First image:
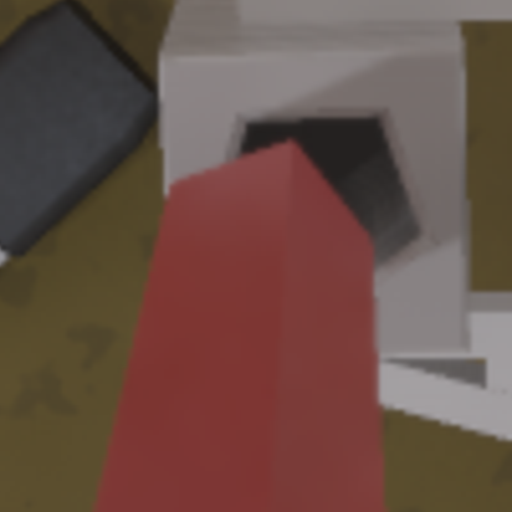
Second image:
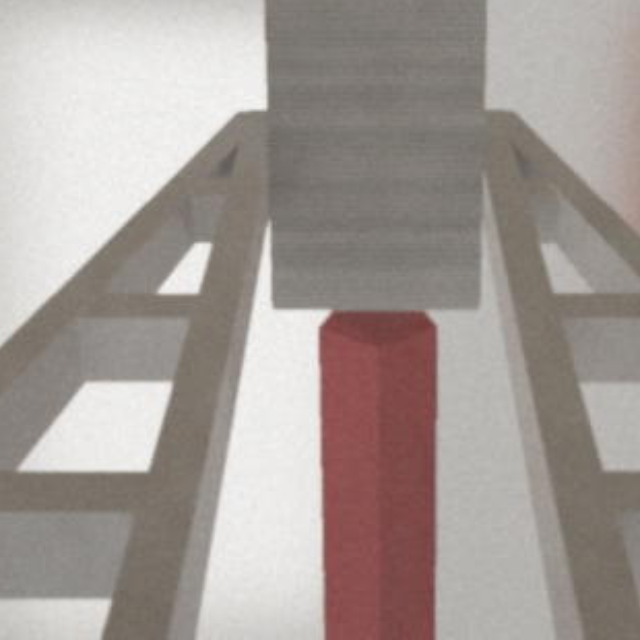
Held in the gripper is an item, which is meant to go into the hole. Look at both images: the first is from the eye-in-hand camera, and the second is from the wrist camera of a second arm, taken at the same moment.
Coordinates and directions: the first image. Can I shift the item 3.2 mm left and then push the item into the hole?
Not yet. That move goes the wrong way. Roll the item 18 deg clockwise, as seen from its tail end. Shift the item 3.2 mm right. Then push it straight in.
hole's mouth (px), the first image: (316, 208)
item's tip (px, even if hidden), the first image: (262, 238)
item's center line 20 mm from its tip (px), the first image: (252, 338)
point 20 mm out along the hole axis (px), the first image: (313, 299)
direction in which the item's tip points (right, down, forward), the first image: [0.04, -0.30, 0.95]
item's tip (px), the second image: (377, 309)
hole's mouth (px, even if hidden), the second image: (375, 269)
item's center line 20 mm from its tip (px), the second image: (378, 477)
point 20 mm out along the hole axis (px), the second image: (375, 445)
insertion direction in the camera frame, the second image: [0.00, -0.97, -0.23]
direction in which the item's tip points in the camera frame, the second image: [-0.01, -0.97, -0.23]
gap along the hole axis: 6.0 mm
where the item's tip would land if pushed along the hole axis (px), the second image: (377, 256)
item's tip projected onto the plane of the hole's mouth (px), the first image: (264, 213)
